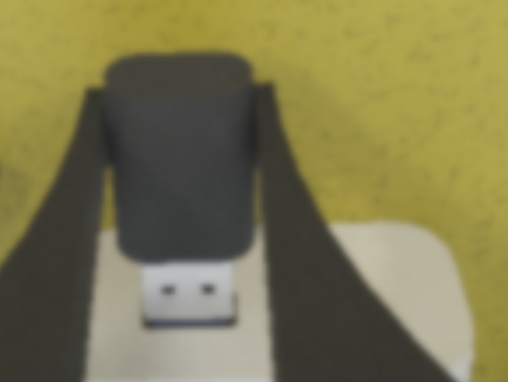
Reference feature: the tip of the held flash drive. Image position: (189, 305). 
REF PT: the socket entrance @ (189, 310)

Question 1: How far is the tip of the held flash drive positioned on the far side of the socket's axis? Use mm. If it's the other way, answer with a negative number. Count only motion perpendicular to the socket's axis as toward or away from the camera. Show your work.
Tip at (189, 305), socket at (189, 310)
Gap along the axis ≈ 1.1 mm
Pushed straight in, it lands at (189, 311)
Its miss has a component of 0.7 px to the near side
Scale that way ≈ 6.4 px/mm
Offset = 0.7 / 6.4 = 0.1 mm
Answer: -0.1
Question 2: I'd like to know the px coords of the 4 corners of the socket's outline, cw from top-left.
(145, 295), (234, 293), (236, 325), (143, 328)
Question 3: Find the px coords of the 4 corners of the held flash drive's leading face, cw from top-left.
(146, 292), (233, 290), (234, 318), (144, 321)
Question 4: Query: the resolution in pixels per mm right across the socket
7.3
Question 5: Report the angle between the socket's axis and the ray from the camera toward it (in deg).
39°
